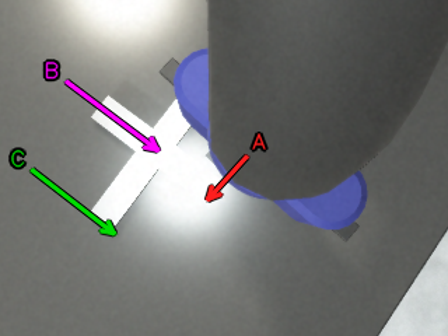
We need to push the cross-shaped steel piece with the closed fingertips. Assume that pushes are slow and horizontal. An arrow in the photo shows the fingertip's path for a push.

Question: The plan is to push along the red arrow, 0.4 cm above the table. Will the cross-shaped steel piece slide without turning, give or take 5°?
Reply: No.
